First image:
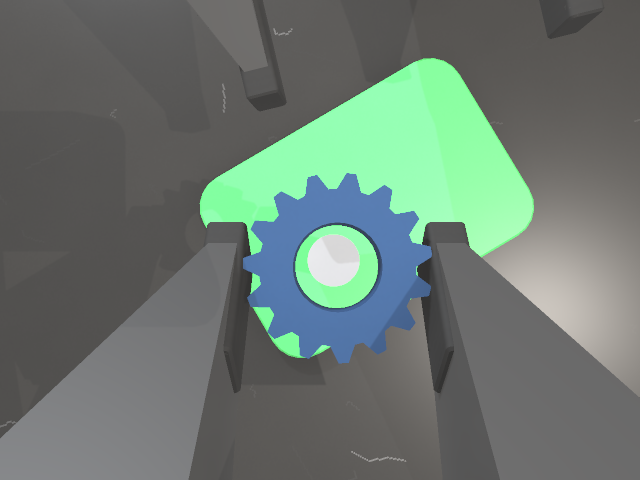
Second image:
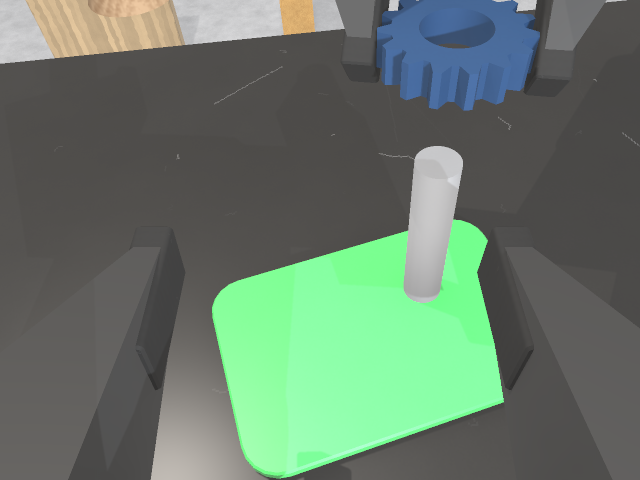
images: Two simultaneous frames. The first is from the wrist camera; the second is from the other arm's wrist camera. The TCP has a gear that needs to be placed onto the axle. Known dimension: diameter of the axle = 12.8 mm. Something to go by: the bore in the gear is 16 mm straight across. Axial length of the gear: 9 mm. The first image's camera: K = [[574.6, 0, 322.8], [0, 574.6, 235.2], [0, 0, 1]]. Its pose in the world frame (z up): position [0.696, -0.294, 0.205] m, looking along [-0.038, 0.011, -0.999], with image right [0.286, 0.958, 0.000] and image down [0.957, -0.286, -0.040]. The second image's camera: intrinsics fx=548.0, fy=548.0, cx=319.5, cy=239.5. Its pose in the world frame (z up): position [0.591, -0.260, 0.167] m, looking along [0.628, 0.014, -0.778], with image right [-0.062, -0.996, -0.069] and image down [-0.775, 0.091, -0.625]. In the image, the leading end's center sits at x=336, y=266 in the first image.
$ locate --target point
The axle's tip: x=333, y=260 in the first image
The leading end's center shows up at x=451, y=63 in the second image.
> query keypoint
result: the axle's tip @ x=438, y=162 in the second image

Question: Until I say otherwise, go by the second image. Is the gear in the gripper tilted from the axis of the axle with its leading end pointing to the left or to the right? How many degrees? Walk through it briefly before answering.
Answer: Leading end at x=451, y=63
10 mm back along its center line: x=457, y=21
If it were straight, that would be at x=457, y=21
The difference has a component of 0.1 px to the right
At about 4.83 px/mm, that's 0.1 / 4.83 = 0.0 mm
Its rear end leans asin(0.0 / 10) = 0° that way
Final answer: 0°
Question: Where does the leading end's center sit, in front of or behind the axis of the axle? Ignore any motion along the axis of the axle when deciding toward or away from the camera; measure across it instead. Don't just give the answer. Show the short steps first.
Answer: Leading end at x=451, y=63, axle at x=438, y=162
Gap along the axis ≈ 29.4 mm
Pushed straight on, it lands at x=438, y=159
Its miss has a component of 2.9 px away from the viewer
Scale that way ≈ 2.58 px/mm
Offset = 2.9 / 2.58 = 1.1 mm
Final answer: Behind
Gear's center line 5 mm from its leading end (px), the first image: x=337, y=266
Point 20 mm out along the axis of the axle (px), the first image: x=335, y=260
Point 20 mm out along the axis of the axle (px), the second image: x=447, y=100
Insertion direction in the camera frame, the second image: [0.07, 0.62, 0.78]
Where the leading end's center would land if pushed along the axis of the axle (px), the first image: x=333, y=264
